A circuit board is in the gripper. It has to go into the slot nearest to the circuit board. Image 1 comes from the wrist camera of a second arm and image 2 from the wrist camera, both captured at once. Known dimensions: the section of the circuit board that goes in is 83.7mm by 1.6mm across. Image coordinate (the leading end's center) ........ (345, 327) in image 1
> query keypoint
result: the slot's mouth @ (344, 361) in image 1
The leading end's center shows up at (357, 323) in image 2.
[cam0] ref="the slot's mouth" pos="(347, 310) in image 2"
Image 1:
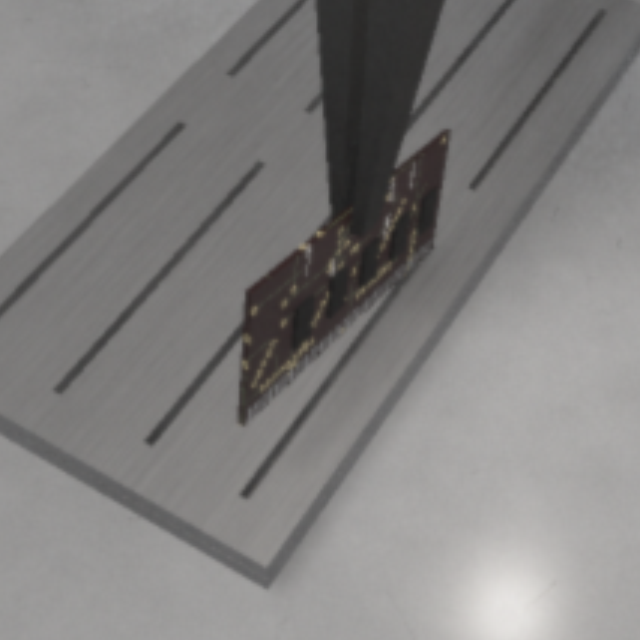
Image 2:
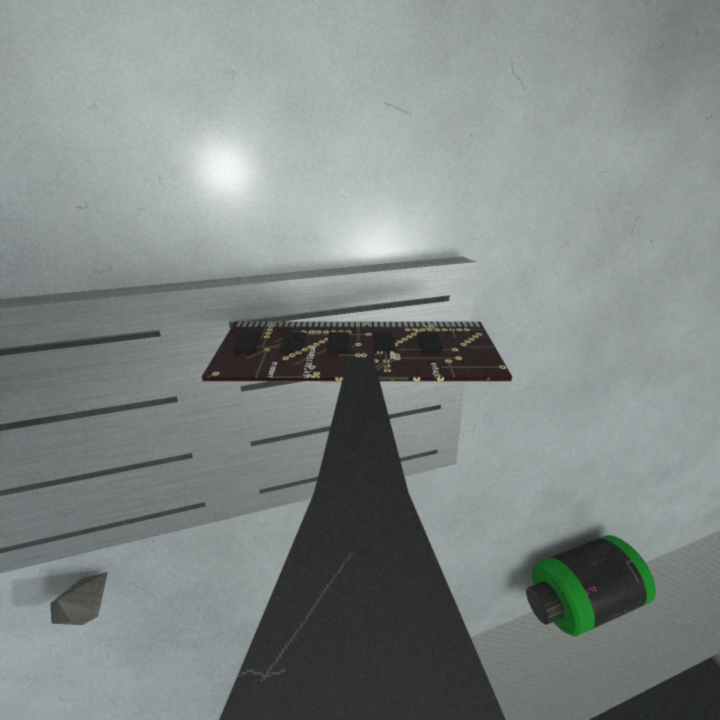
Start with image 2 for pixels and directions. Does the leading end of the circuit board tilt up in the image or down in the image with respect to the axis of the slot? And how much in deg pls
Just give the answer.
Up, 6°

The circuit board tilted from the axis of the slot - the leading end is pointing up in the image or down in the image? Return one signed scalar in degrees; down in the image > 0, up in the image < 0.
-6

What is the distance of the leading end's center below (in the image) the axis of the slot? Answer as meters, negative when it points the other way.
0.000

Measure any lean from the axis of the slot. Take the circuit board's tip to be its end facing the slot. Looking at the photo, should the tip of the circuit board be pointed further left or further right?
It should be pointed further left.

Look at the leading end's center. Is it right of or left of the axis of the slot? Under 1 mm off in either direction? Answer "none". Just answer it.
none
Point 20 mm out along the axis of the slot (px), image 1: (346, 311)
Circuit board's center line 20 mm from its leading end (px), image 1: (353, 254)
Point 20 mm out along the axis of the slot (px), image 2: (363, 329)
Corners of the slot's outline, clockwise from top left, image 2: (232, 320), (447, 295), (446, 301), (233, 327)
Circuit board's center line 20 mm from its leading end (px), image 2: (357, 353)
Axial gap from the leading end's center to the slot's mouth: 0.014 m
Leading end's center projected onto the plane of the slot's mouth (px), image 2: (347, 310)
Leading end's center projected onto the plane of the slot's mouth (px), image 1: (343, 360)
